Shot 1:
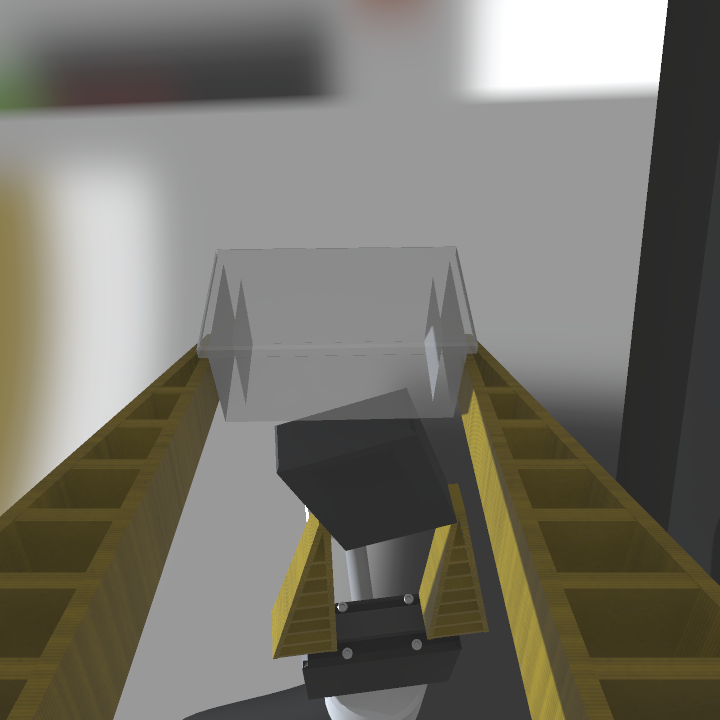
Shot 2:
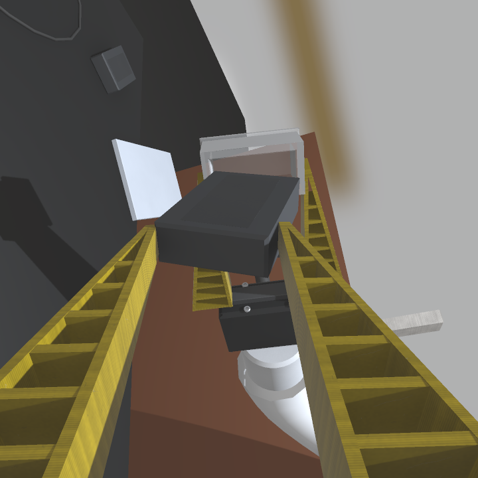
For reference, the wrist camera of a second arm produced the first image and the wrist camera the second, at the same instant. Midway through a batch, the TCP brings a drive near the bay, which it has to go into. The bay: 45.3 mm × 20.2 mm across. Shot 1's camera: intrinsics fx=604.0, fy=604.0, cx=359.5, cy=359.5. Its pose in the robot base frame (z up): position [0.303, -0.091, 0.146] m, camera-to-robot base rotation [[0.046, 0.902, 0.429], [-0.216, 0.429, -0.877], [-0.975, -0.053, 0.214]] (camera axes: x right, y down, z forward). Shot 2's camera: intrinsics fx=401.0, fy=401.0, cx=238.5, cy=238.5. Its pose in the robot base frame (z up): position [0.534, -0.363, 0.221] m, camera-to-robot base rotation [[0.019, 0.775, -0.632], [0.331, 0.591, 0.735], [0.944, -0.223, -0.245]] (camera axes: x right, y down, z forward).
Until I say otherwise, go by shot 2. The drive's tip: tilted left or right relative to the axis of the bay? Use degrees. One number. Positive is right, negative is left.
+18

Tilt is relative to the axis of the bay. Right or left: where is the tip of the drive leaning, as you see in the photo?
right

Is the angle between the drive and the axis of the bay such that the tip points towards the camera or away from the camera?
Away

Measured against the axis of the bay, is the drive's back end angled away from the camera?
No

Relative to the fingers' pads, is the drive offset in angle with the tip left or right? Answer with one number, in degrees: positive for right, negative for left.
+18

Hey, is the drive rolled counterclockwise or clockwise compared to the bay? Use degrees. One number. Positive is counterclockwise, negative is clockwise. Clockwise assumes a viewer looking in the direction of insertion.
-5
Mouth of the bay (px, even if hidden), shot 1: (339, 373)
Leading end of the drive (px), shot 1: (340, 427)
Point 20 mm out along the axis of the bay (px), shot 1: (340, 418)
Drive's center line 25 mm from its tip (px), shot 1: (366, 468)
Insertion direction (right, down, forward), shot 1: [0.01, -0.66, -0.75]
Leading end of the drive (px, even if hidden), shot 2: (256, 189)
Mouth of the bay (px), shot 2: (253, 174)
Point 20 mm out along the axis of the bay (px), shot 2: (256, 186)
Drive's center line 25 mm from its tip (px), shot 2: (241, 209)
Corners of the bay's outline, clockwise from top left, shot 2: (209, 160), (295, 150), (296, 187), (214, 196)
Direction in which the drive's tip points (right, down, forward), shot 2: [0.29, -0.43, 0.85]
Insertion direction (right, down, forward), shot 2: [-0.02, -0.46, 0.89]
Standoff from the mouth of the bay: 24.3 mm
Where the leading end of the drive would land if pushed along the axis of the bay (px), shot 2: (253, 173)
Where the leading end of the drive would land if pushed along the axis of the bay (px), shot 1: (339, 372)

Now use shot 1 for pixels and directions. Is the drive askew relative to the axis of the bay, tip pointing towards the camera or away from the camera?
Towards
